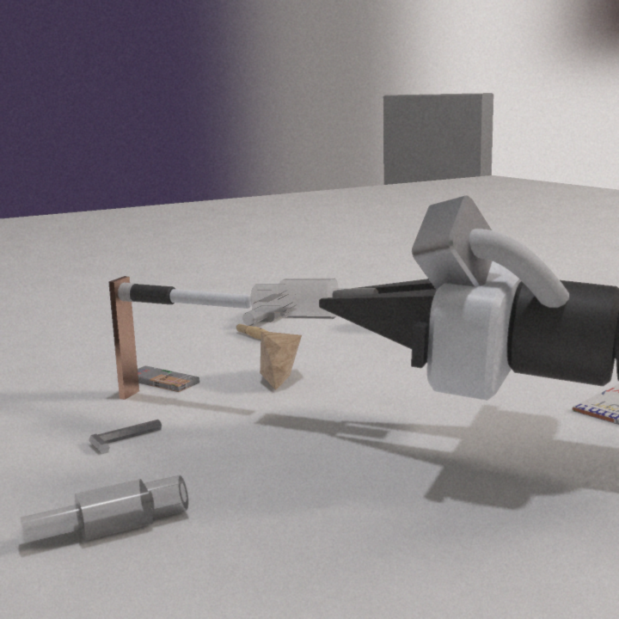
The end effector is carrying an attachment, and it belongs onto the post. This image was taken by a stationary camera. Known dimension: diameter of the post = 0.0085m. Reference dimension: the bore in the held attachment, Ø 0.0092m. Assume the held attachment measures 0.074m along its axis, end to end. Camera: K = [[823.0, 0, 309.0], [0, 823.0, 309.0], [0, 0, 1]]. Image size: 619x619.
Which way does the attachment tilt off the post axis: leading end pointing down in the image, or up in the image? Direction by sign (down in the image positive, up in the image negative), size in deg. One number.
4
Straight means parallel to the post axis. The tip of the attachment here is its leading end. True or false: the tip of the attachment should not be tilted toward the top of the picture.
False
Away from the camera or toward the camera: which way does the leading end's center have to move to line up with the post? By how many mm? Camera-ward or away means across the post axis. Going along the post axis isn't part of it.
6.0 mm away
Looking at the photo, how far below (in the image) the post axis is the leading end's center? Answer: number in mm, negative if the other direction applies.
-2.6
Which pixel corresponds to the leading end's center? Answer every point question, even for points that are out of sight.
(256, 298)
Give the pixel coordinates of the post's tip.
(249, 301)
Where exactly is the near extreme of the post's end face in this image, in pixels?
(246, 301)
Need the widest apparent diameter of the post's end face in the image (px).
12
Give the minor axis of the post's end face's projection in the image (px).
5
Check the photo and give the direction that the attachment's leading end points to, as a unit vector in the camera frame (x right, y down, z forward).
[-0.92, -0.01, 0.39]
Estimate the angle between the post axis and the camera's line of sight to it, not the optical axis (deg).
63
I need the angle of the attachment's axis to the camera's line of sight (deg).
64
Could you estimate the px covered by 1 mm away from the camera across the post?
0.8
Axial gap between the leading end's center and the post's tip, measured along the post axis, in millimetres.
7.7 mm
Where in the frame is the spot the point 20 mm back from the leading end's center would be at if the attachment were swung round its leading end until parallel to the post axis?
(287, 300)
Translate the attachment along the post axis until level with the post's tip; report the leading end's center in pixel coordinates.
(245, 297)
